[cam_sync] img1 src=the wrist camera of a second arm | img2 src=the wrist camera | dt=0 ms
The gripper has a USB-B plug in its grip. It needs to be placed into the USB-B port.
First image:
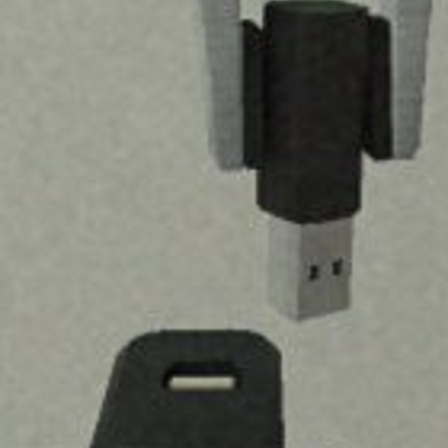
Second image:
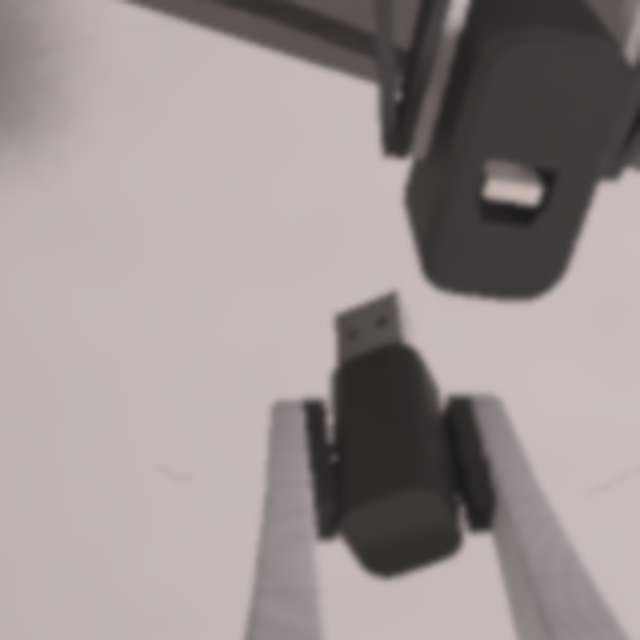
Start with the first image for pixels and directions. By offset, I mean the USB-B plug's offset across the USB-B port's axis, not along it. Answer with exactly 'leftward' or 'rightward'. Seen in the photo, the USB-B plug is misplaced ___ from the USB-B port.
rightward

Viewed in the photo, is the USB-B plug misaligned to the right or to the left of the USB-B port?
Right

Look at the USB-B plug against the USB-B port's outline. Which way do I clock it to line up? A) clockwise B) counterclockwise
A

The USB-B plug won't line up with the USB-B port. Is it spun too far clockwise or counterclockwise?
It's spun 37° too far counterclockwise.

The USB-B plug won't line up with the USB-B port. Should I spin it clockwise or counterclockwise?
Spin it 37° clockwise.

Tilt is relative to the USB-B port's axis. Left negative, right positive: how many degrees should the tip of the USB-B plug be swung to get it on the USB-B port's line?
3°

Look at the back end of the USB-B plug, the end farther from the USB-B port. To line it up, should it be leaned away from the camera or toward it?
Away

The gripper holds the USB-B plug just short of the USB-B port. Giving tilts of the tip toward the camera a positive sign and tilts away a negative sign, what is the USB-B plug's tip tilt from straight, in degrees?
-2°

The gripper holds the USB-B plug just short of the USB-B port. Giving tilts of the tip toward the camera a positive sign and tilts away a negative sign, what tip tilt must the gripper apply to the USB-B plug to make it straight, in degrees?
+2°

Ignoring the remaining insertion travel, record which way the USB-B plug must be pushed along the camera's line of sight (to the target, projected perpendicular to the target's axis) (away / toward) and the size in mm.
Toward, 19 mm

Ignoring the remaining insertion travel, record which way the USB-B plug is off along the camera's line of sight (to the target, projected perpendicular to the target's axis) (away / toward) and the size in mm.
Away, 19 mm
